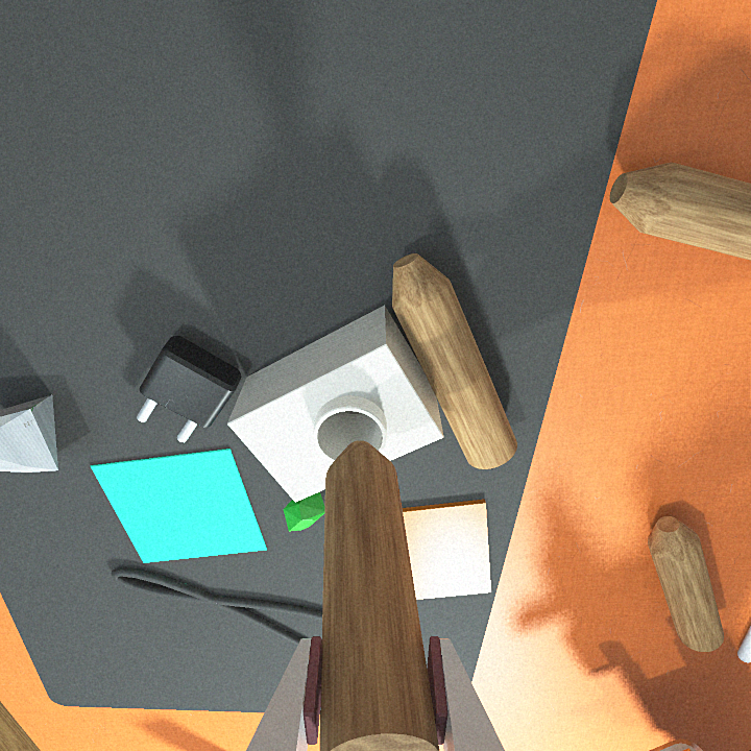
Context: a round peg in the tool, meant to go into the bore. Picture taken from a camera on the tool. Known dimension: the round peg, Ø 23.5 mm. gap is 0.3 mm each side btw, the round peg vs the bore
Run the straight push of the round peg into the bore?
No. Swing the round peg's back end 4° left, pivoting on its leading end. Move the round peg 3.8 mm left and 0.8 mm to the far side. Then slide it straight in.
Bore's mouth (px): (349, 438)
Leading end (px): (359, 451)
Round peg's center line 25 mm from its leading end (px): (363, 502)
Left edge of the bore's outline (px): (317, 436)
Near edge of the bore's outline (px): (351, 411)
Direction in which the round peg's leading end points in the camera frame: [-0.07, -0.51, 0.86]
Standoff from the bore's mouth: 8.5 mm
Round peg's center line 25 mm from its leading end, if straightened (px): (357, 502)
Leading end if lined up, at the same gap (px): (348, 452)
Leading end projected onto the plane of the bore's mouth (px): (360, 436)
